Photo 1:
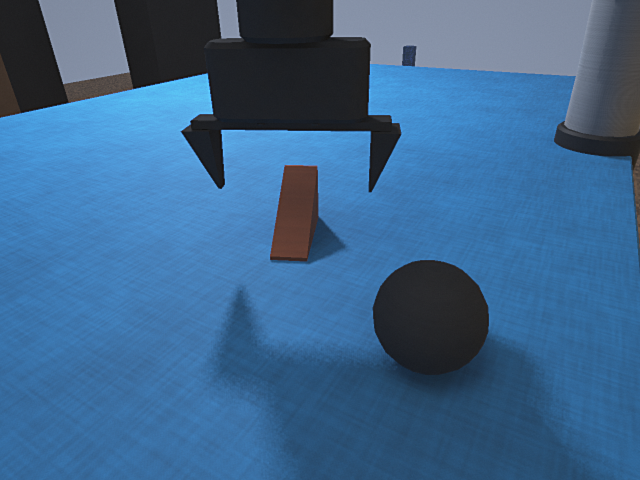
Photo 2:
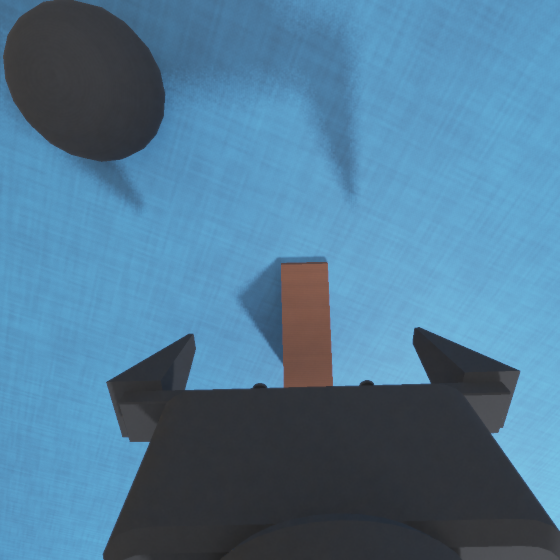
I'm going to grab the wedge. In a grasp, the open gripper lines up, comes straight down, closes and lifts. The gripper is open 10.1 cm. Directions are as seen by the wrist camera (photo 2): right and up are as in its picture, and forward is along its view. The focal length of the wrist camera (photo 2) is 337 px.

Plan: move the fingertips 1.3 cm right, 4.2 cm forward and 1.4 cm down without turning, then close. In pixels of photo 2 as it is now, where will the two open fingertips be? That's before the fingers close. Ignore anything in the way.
(234, 352) and (406, 347)

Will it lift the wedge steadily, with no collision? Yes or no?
Yes

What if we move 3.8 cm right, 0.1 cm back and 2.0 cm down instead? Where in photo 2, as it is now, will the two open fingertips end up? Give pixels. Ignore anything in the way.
(276, 384) and (497, 378)

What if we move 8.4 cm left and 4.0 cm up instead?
(13, 254) and (230, 247)

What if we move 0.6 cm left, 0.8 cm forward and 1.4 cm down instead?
(186, 367) and (394, 361)

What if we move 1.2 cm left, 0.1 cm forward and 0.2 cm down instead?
(169, 344) and (387, 338)
